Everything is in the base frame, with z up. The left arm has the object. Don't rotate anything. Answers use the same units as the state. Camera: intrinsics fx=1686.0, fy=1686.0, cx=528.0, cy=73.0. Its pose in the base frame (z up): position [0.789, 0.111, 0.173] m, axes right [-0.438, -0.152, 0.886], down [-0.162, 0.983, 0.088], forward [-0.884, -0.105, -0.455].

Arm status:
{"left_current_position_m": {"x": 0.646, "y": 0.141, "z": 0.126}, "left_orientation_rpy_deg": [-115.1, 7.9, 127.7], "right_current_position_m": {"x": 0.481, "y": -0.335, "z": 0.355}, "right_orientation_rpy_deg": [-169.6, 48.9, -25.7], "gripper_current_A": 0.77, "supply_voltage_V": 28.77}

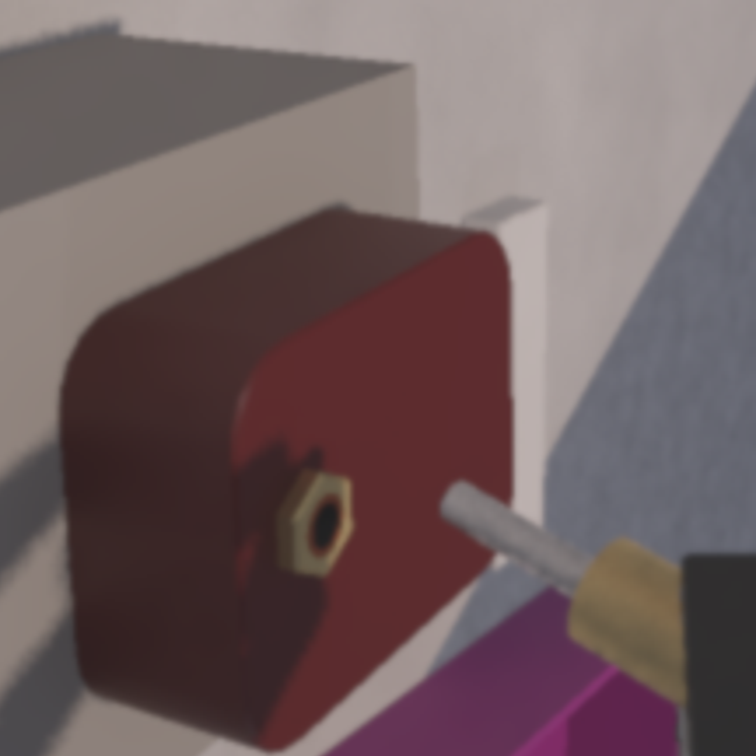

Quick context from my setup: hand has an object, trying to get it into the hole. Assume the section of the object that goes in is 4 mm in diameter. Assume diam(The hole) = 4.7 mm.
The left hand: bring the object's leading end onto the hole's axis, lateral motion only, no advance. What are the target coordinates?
{"x": 0.645, "y": 0.146, "z": 0.126}
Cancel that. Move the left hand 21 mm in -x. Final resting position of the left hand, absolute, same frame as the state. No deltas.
{"x": 0.625, "y": 0.141, "z": 0.126}
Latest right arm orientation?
[-169.6, 48.9, -25.7]
